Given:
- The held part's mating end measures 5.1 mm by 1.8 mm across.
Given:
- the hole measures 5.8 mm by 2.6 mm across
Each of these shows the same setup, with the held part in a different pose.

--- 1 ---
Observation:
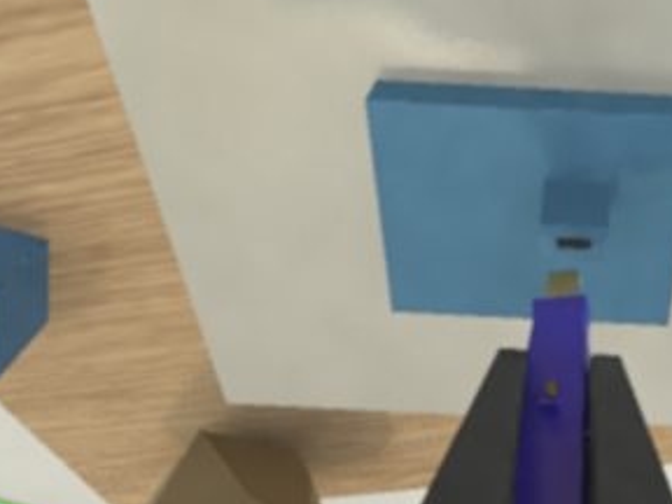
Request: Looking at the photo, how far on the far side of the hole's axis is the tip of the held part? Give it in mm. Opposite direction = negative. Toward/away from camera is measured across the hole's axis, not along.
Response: 2.7

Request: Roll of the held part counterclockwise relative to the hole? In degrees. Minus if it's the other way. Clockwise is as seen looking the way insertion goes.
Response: 13.3

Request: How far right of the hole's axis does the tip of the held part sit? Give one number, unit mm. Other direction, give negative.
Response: -1.6

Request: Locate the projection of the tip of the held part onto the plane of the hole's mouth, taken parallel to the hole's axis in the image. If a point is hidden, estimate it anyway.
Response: [563, 254]

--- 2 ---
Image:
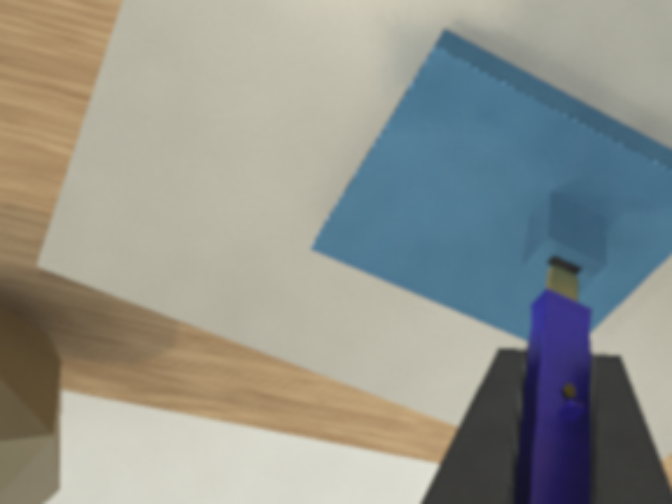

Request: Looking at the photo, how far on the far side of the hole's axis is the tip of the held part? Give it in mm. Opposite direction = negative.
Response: 0.0

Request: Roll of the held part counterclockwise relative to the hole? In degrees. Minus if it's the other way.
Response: 0.0

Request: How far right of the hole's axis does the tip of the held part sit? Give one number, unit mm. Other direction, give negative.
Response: -0.2

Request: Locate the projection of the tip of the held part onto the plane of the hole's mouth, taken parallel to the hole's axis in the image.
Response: [563, 265]

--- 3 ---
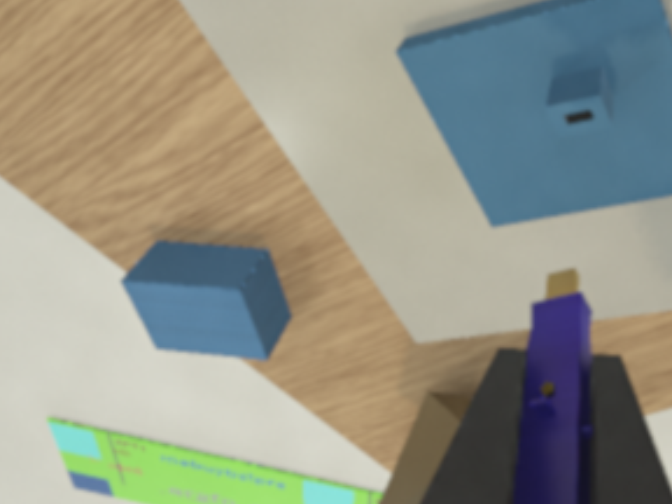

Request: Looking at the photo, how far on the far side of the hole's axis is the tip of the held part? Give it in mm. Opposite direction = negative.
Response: 10.0

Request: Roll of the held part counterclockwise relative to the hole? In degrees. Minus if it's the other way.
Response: 1.9

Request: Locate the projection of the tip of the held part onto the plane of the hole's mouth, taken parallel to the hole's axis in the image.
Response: [577, 156]

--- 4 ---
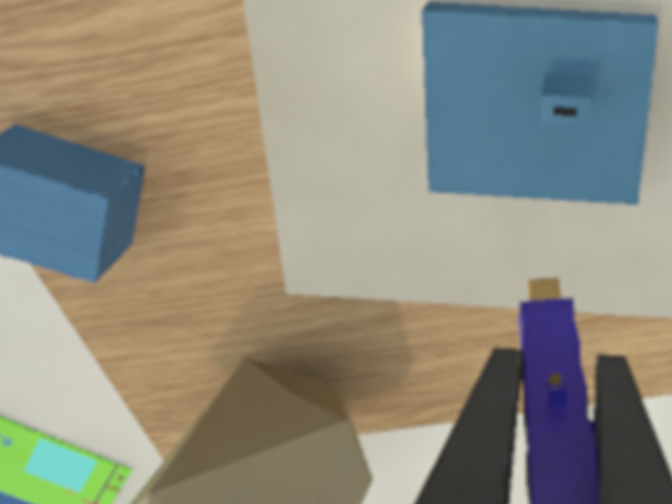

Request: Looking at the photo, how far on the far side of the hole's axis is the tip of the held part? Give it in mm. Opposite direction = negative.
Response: 3.5

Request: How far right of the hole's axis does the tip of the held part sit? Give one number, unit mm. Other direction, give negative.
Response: -1.7

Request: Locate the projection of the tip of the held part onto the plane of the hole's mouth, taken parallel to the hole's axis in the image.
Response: [557, 123]

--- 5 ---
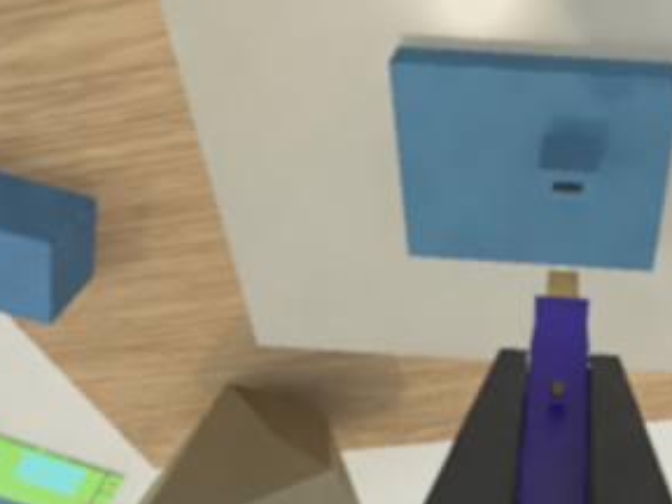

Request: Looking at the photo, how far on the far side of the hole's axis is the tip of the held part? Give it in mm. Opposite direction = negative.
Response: 0.0

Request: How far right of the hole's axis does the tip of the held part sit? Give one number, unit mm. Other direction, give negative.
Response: 0.0

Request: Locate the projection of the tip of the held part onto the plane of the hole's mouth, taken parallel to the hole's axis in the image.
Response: [567, 187]

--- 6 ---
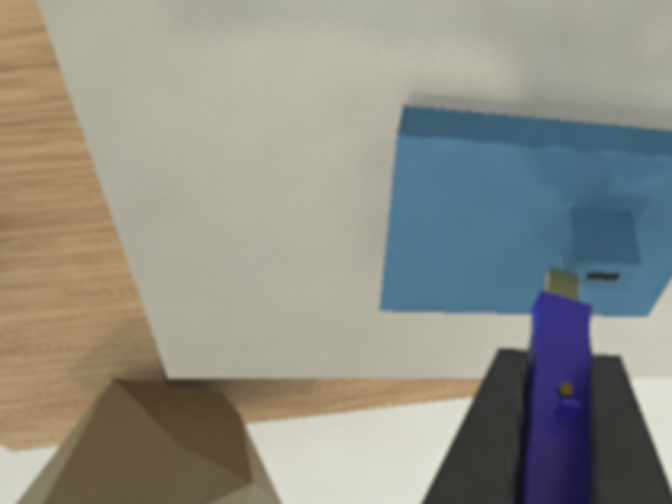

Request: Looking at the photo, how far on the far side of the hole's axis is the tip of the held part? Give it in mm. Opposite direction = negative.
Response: -3.4

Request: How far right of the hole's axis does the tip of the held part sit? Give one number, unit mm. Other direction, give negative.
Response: -6.3

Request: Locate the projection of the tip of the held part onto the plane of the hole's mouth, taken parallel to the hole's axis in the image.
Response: [562, 270]

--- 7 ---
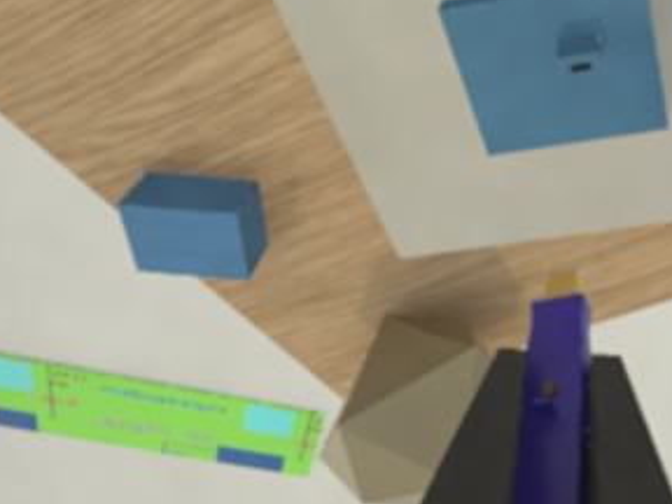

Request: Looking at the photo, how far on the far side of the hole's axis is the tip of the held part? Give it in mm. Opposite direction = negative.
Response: -4.8

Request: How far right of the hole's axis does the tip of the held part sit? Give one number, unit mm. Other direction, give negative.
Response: -3.5

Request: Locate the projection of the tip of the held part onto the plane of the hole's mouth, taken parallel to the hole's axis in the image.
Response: [567, 52]
